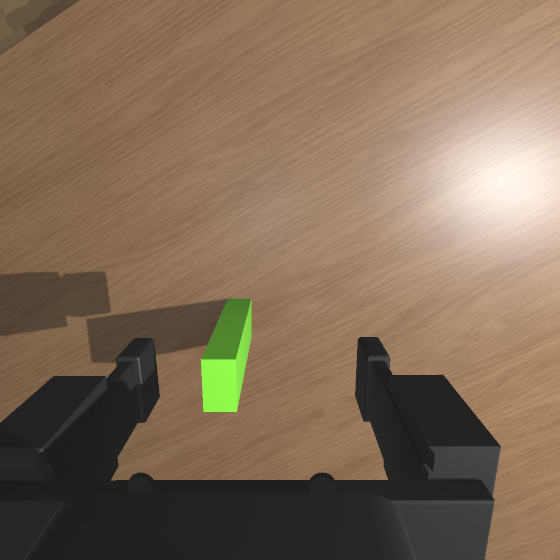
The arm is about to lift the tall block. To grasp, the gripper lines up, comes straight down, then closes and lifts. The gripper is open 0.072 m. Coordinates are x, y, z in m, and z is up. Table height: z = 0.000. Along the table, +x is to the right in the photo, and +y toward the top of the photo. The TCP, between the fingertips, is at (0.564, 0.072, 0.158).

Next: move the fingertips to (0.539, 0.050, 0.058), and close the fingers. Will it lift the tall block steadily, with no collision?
Yes
